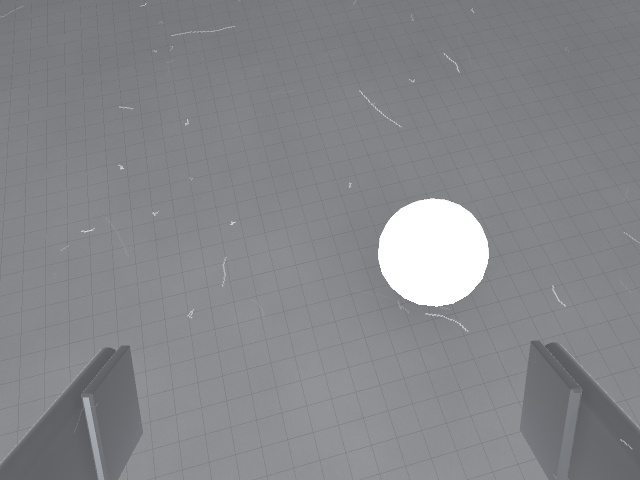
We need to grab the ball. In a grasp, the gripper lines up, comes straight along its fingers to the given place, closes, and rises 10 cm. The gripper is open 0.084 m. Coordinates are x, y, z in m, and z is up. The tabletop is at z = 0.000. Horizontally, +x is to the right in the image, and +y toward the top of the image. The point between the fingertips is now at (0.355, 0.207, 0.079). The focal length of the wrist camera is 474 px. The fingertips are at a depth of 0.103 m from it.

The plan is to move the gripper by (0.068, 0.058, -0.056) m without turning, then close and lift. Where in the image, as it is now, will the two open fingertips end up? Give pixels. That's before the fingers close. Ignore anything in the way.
(397, 257) and (621, 254)

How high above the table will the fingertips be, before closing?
0.023 m

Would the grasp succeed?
No
